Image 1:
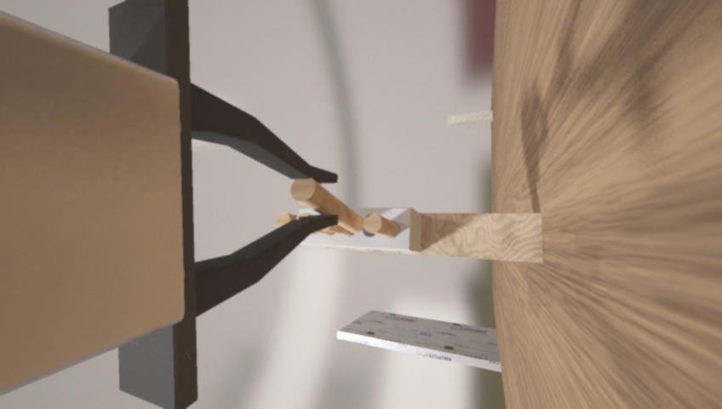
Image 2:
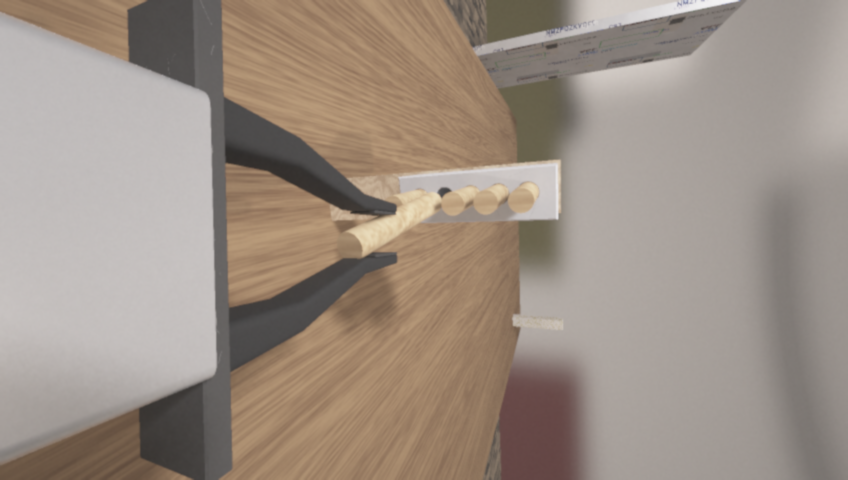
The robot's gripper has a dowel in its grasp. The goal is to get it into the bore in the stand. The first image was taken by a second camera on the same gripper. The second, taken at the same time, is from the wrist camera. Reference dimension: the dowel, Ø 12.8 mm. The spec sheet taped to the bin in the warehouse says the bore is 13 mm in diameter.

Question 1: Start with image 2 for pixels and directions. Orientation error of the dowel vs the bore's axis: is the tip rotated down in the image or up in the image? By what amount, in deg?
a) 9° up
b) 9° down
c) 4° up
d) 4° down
c

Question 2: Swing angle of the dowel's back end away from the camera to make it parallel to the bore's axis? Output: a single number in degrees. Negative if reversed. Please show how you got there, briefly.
Tip at (432, 202)
50 mm back along its center line: (389, 226)
If it were straight, that would be at (396, 215)
The difference has a component of 10.9 px farther from the camera
At about 1.87 px/mm, that's 10.9 / 1.87 = 5.8 mm
Its back end leans asin(5.8 / 50) = 7° that way, so its tip points closer to the camera
Answer: -7

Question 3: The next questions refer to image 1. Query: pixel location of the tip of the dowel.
(356, 224)

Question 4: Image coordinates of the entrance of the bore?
(370, 228)

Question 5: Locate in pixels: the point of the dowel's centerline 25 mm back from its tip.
(344, 216)

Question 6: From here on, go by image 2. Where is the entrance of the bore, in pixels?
(444, 197)

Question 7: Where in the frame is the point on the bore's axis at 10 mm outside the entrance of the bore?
(439, 198)

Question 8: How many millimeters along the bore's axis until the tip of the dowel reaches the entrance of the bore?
25.9 mm

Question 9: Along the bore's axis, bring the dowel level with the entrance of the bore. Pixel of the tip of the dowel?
(445, 197)

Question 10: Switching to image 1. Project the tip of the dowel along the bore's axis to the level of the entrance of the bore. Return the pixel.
(369, 228)

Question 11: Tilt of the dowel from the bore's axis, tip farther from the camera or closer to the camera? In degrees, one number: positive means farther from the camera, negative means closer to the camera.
4

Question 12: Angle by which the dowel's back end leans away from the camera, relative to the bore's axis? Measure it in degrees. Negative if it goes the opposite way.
-4
